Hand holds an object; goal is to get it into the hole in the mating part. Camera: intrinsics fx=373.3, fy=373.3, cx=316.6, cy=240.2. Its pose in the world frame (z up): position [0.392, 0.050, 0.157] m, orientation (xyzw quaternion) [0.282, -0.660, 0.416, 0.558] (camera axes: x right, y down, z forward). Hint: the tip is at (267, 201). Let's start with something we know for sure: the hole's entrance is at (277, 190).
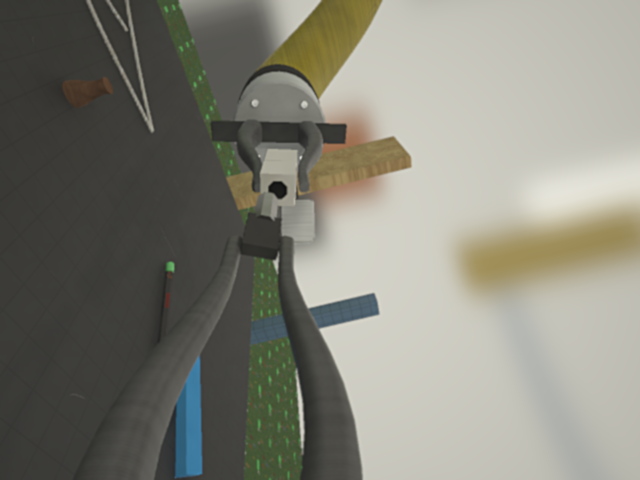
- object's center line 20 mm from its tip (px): (263, 225)
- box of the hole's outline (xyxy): [267, 180, 287, 199]
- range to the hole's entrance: 17.8 cm
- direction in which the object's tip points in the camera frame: [-0.04, -0.56, 0.83]
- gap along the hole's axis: 14.5 mm
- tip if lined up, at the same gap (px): (275, 203)
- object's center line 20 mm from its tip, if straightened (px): (262, 222)
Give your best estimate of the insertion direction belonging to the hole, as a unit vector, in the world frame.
[0.00, -1.00, 0.08]
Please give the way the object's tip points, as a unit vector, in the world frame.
[0.06, -1.00, 0.07]
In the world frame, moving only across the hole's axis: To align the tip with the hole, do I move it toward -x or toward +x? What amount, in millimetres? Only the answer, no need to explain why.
1.8 mm -x
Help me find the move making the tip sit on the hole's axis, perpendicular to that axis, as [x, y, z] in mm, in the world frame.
[-1.8, 0.2, 3.0]
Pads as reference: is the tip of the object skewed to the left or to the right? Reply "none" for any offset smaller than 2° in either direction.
none
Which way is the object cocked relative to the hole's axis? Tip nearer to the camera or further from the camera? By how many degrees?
3.0° nearer
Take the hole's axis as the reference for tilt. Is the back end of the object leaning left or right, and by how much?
Right, 1.9°
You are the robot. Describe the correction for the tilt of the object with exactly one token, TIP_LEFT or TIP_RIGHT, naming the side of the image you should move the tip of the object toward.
TIP_RIGHT
